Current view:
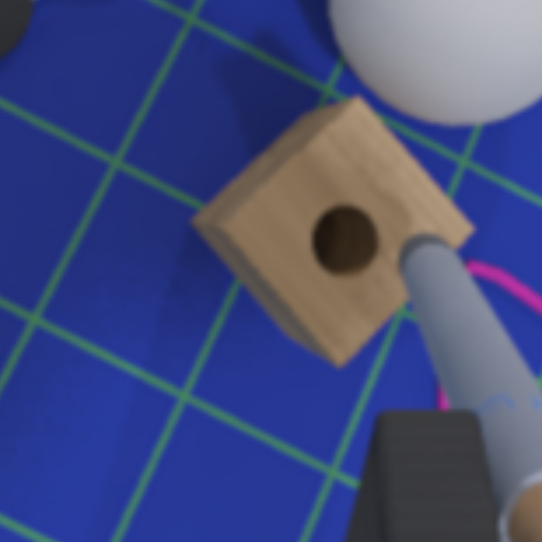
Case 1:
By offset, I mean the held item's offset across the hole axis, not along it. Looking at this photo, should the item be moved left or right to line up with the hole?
It should be moved left.
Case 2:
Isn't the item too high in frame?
No
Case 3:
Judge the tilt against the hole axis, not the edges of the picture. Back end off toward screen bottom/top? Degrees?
Toward screen bottom, 8.1°
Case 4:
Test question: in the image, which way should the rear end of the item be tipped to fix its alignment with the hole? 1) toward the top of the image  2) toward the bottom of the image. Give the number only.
1
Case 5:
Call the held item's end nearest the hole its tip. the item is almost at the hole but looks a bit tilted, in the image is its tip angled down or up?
its tip is angled up.
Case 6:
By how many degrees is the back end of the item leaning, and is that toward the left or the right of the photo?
10.3°, toward the left.
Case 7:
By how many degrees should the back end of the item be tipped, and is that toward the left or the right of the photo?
10.3°, toward the right.
